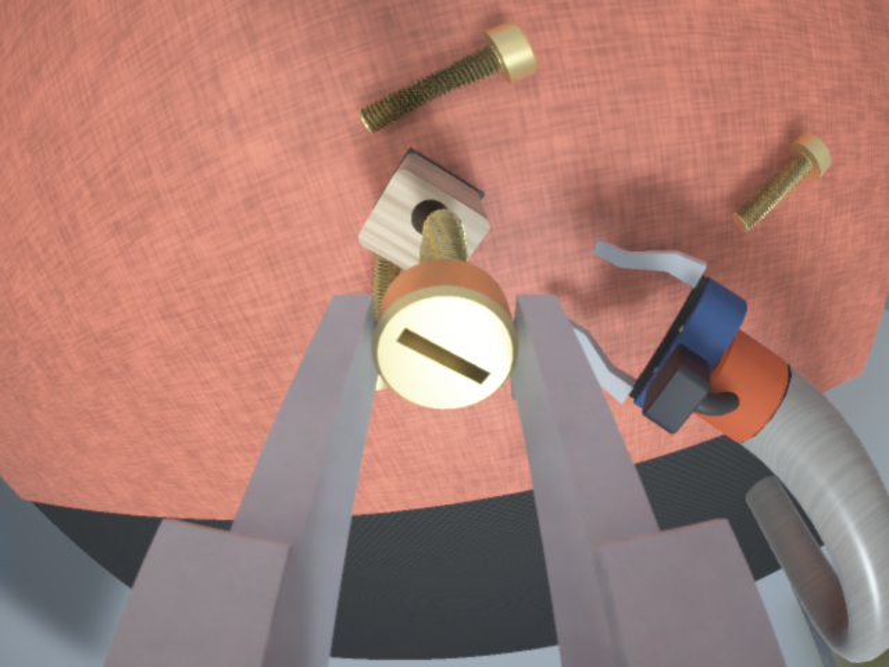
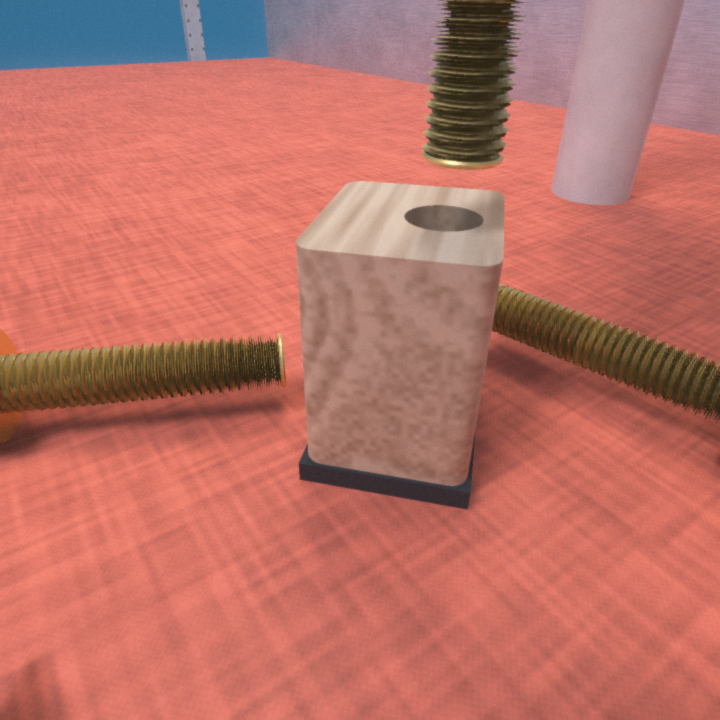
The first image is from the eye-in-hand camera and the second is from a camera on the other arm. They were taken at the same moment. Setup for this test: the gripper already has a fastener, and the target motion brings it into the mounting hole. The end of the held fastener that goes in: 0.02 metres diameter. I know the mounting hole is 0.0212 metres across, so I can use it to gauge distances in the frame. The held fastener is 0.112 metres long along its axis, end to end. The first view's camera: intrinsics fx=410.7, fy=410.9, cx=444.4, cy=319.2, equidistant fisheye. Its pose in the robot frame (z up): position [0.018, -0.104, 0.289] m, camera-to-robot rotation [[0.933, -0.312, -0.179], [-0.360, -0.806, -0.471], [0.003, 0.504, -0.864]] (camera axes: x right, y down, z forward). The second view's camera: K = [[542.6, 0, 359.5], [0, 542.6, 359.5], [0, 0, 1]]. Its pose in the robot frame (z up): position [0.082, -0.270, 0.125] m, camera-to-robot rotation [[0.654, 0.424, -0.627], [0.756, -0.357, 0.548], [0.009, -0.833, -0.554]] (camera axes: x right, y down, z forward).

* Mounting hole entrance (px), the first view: (430, 218)
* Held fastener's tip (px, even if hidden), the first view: (443, 228)
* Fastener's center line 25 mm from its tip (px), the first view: (443, 244)
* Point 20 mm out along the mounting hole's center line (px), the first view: (429, 229)
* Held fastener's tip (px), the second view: (461, 160)
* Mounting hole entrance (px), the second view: (443, 217)
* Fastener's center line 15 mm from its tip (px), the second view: (470, 91)
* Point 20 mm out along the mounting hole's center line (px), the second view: (451, 138)
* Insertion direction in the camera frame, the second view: [-0.01, 0.83, 0.55]
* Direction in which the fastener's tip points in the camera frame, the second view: [-0.02, 0.83, 0.55]
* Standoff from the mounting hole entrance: 16 mm
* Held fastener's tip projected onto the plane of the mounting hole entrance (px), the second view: (454, 226)
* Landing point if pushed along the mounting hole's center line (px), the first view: (443, 218)
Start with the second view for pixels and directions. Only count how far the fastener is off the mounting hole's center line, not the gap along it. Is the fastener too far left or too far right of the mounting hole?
right
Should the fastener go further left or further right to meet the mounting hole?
left
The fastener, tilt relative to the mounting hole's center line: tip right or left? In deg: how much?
1° left
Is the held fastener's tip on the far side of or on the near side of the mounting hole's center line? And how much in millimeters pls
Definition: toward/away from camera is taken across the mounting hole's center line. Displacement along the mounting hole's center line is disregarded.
6 mm to the near side
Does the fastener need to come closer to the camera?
No.
